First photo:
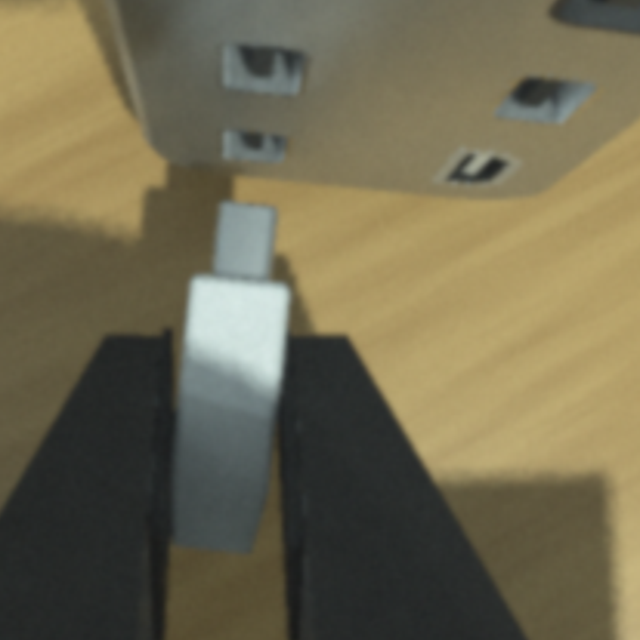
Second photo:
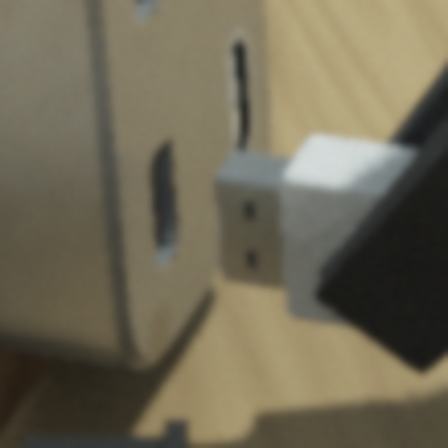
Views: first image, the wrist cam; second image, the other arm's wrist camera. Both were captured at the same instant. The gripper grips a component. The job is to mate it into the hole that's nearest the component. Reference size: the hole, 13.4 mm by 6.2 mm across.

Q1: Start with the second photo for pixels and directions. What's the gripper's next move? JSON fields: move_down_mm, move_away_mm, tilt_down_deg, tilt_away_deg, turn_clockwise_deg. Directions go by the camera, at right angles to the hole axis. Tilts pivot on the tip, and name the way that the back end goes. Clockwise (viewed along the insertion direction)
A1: {"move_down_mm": -0.1, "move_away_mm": 0.0, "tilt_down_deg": 0, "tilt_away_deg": 0, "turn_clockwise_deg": 0}
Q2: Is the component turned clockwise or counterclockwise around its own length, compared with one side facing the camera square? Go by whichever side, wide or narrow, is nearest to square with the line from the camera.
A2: counterclockwise
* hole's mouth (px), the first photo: (255, 147)
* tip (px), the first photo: (248, 213)
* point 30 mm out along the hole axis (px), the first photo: (224, 445)
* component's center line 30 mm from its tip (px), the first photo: (215, 514)
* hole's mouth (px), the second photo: (164, 205)
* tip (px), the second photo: (227, 215)
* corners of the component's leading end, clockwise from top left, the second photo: (234, 145), (241, 255), (221, 284), (213, 174)
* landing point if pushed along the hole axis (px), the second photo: (164, 206)
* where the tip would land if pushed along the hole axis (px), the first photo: (254, 147)
